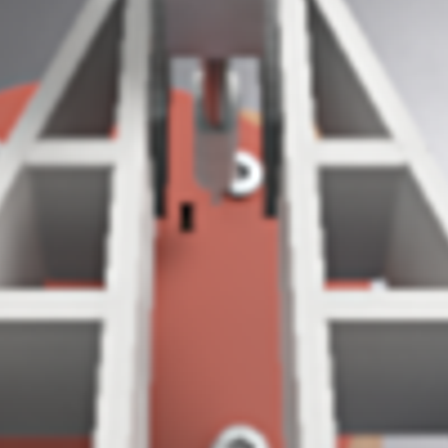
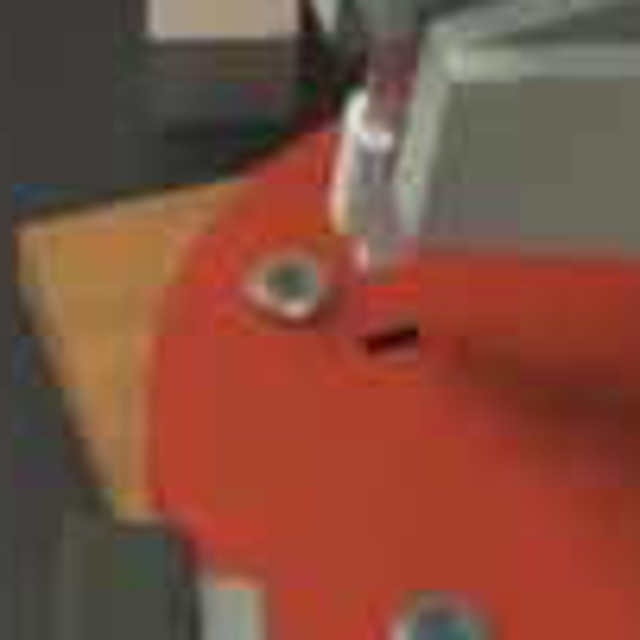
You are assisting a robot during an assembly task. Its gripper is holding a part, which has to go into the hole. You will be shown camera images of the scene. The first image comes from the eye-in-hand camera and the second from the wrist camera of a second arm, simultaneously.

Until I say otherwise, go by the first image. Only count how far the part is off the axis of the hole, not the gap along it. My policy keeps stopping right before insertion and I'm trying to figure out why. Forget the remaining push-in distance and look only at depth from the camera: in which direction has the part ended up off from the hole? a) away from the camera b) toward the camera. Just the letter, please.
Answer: a
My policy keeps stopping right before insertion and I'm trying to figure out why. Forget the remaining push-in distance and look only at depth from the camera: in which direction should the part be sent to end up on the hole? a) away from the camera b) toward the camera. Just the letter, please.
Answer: b
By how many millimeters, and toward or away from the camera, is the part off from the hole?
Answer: 0.7 mm away from the camera.
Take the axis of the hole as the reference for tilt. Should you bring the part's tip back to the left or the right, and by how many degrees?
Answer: The left, 6.8°
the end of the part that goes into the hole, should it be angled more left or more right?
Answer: left
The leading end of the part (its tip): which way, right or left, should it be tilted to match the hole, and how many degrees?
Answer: Left, 6.8°
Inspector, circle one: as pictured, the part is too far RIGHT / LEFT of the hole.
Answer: Right
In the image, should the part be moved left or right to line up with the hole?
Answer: Left
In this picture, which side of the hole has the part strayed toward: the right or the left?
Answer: It has strayed toward the right.
